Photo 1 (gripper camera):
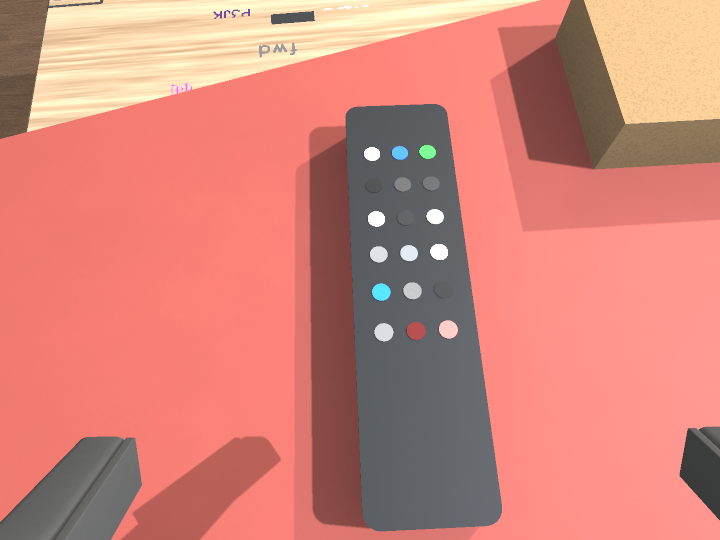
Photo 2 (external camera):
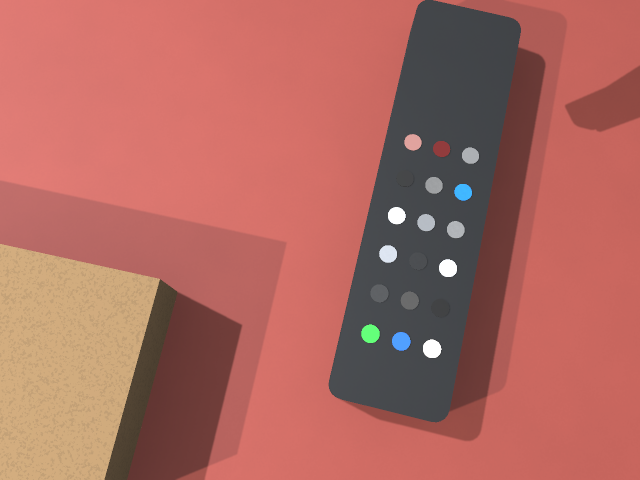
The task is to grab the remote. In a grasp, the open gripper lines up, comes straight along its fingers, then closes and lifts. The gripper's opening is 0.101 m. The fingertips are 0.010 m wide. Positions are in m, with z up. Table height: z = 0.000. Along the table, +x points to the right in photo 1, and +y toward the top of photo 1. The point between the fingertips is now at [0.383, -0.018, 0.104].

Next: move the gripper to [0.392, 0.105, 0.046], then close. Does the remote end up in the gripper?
No.

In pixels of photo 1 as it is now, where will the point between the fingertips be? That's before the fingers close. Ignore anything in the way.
[410, 126]

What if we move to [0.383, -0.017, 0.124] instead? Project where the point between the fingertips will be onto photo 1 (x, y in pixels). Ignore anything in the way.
[423, 434]

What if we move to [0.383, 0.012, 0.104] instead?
[406, 304]
